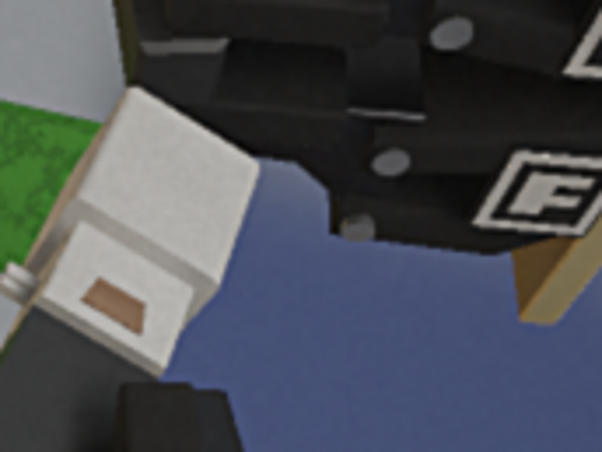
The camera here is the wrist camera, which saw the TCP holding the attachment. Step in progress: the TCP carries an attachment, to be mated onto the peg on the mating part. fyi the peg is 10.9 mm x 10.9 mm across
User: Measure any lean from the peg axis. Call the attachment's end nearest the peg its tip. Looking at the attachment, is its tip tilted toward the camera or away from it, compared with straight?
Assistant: away

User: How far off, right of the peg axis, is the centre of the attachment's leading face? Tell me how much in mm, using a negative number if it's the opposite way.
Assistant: -4.1

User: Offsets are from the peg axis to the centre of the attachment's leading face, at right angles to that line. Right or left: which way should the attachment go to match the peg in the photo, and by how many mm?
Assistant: Right, 4.1 mm

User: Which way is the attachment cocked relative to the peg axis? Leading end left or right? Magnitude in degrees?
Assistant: 20° right

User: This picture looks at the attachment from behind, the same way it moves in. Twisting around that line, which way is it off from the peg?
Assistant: Clockwise.

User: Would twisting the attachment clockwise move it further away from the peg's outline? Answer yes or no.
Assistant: Yes

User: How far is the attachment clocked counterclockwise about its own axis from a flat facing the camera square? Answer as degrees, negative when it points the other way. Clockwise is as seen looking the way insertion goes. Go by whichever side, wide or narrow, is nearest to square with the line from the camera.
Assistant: -10
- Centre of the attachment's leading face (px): (159, 175)
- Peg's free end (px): (178, 79)
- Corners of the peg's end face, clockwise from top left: (147, 54), (220, 51), (207, 103), (137, 106)
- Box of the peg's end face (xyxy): [137, 51, 220, 106]
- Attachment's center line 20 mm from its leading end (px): (112, 283)
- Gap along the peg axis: 14.5 mm
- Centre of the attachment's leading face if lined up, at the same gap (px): (195, 172)
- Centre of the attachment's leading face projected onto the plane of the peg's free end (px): (144, 82)
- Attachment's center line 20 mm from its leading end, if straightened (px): (183, 318)
